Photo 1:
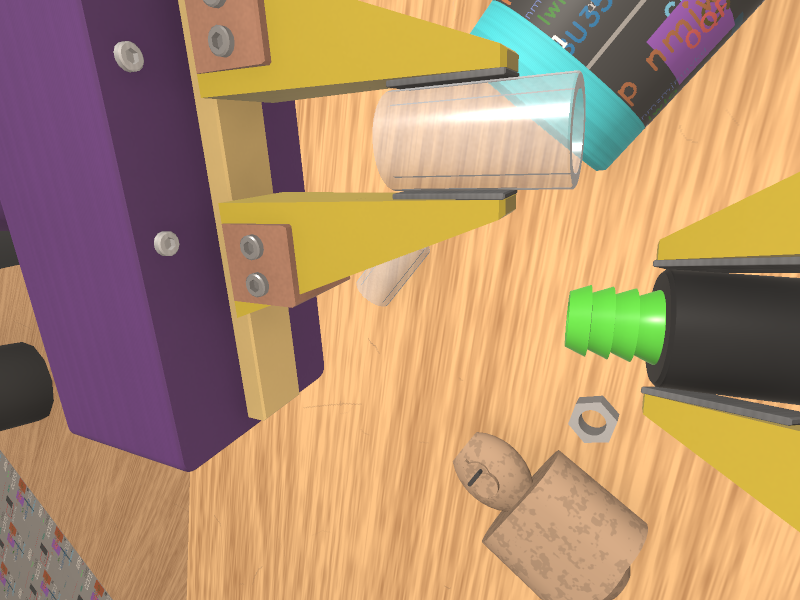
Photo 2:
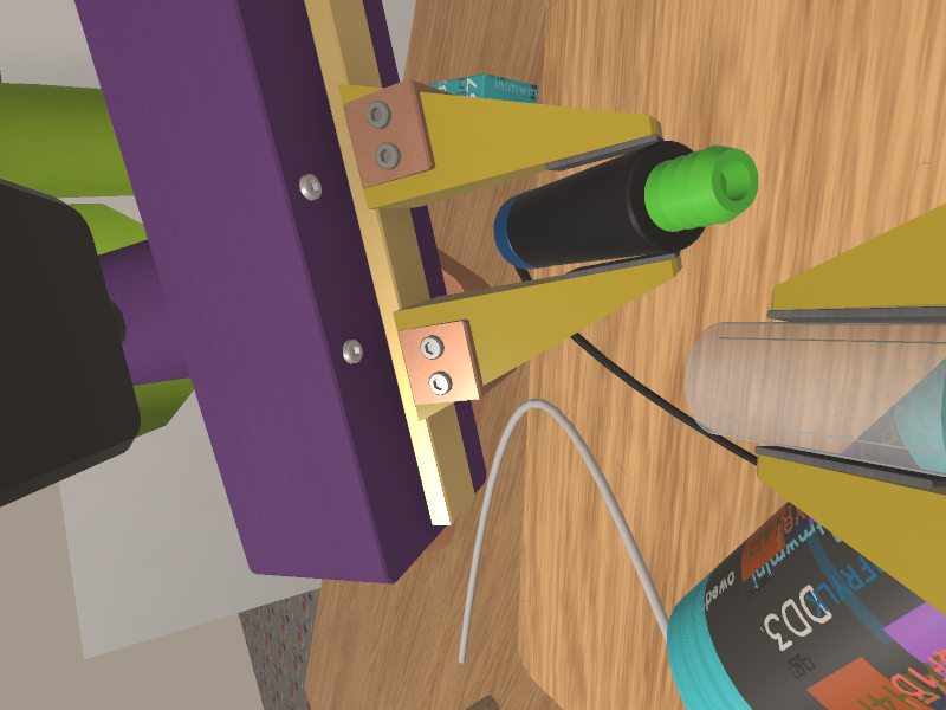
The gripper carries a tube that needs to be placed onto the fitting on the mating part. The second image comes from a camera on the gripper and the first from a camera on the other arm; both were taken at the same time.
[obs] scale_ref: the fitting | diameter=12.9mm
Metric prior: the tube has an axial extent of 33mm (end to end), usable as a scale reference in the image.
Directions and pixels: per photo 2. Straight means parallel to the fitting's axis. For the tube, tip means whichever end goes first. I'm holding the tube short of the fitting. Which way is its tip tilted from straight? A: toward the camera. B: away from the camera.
A

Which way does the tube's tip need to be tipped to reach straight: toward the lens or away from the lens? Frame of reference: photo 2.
Away from the lens, by 9°.

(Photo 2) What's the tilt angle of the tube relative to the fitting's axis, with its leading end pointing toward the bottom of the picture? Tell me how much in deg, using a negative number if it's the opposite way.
+1

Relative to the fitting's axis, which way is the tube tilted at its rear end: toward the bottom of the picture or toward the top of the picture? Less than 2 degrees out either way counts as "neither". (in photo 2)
neither

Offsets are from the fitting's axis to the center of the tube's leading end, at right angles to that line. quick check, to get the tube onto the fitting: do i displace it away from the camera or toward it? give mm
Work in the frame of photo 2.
away from the camera, 4.7 mm
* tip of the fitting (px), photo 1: (567, 318)
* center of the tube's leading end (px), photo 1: (578, 131)
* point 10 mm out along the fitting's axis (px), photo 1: (511, 313)
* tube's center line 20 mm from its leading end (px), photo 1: (461, 138)
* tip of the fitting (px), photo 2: (735, 180)
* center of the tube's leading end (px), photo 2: (720, 378)
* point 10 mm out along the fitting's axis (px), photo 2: (790, 167)
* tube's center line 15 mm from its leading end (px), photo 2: (814, 386)
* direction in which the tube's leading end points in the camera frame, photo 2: [-0.52, -0.05, 0.85]
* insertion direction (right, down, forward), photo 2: [-0.38, -0.08, 0.92]
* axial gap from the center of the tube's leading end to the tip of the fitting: 1.5 mm
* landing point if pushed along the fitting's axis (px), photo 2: (714, 377)
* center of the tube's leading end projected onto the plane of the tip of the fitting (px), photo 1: (587, 131)
